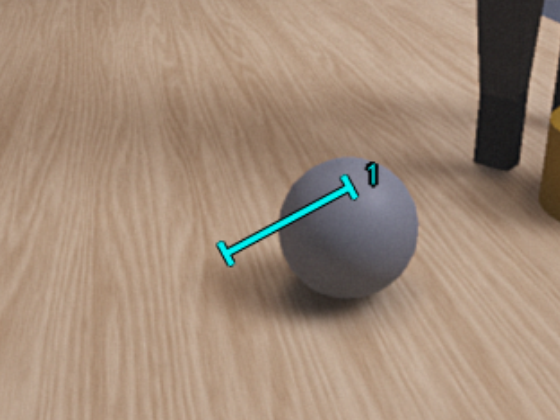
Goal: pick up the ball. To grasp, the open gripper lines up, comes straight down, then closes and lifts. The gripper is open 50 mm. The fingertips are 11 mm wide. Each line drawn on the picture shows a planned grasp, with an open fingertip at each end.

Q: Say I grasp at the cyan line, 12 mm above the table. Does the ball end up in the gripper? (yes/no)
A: no
